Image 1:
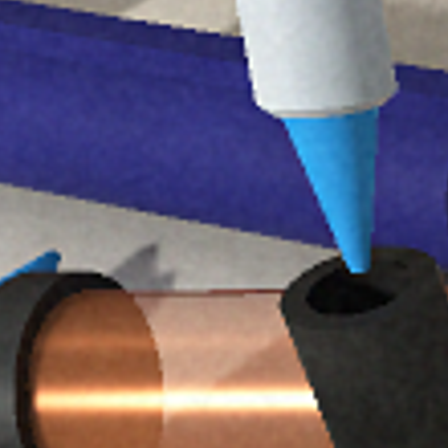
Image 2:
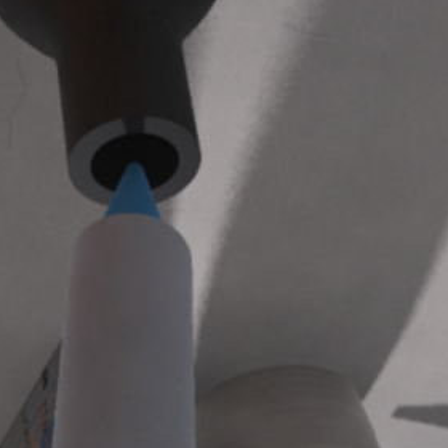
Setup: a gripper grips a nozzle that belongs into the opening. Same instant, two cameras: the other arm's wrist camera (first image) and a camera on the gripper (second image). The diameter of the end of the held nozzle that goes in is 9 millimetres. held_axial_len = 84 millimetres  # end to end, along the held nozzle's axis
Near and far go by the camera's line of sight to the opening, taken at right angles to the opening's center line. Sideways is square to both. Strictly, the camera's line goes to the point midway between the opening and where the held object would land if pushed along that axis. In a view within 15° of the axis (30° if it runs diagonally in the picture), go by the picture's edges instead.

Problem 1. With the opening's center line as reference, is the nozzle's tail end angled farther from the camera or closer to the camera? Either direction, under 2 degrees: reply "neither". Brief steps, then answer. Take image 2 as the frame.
Tip at (134, 169)
30 mm back along its center line: (127, 341)
If it were straight, that would be at (166, 390)
The difference has a component of 44.0 px closer to the camera
At about 5.69 px/mm, that's 44.0 / 5.69 = 7.7 mm
Its tail end leans asin(7.7 / 30) = 15° that way, so its tip points farther from the camera
Final answer: Closer

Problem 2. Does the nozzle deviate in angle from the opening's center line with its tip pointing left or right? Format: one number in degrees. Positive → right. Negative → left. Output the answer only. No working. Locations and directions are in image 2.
6

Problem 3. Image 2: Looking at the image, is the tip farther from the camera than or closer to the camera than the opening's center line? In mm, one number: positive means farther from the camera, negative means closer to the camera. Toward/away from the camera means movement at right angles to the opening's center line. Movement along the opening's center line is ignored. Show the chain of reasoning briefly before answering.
Image 2: tip at (134, 169), opening at (134, 164)
Image 1: tip at (360, 270), opening at (359, 287)
Let g be the gap along the axis, d the offset away from image 2's camera, and s the offset to the right in image 2
s ≈ -0.1 mm
In image 2 it looks 0.6 mm out along the axis: 0.74 g + 0.67 d = 0.6
In image 1 it looks 1.6 mm out along the axis: 0.88 g - 0.28 d - 0.39 s = 1.6
Solving: g = 1.5 mm, d = -0.8 mm
Final answer: -0.8
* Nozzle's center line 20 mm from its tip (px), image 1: (322, 70)
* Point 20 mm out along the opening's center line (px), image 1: (294, 109)
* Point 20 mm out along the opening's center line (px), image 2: (154, 303)
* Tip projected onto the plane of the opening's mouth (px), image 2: (133, 159)
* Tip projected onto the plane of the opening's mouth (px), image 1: (364, 282)

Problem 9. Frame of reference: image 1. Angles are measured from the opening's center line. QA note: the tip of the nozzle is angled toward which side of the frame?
Left
